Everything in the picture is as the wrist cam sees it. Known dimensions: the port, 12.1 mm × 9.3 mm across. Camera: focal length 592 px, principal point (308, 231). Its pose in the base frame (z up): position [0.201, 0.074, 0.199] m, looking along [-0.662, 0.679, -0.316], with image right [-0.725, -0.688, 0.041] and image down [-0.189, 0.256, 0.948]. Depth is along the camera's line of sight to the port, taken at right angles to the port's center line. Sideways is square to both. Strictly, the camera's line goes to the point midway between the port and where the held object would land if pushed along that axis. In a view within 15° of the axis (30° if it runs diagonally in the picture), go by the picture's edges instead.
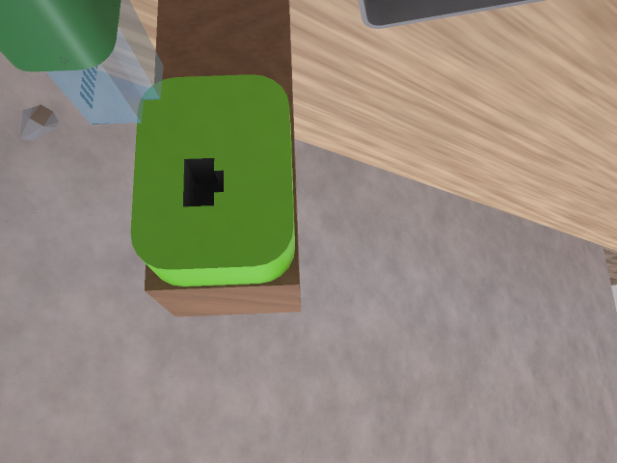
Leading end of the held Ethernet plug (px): (121, 84)
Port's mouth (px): (198, 182)
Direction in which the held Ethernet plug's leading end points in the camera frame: [0.07, 0.31, 0.95]
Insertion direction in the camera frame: [0.00, 0.32, 0.95]
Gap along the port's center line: 60.0 mm
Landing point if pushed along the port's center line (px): (200, 230)
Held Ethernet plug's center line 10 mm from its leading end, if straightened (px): (95, 36)
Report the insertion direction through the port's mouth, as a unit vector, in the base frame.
[-0.69, 0.73, 0.00]
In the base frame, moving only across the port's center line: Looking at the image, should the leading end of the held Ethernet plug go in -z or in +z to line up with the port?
-z
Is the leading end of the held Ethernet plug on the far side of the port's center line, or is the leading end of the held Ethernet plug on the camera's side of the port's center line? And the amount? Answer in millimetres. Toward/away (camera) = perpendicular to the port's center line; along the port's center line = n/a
Camera's side, 11.1 mm
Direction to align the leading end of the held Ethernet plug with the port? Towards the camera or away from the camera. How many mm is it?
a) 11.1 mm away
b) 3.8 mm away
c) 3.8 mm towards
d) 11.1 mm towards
a
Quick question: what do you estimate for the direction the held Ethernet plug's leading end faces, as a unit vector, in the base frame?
[-0.73, 0.68, 0.00]
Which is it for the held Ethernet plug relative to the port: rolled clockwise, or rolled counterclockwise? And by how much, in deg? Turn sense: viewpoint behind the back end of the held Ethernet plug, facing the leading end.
Clockwise, 2°
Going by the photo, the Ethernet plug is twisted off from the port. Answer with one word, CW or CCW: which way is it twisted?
CW
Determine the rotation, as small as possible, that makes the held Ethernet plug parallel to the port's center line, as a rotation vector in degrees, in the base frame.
[0, 0, -4]
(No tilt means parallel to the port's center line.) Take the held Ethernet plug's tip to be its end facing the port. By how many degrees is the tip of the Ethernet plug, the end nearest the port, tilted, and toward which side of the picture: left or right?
3° to the right
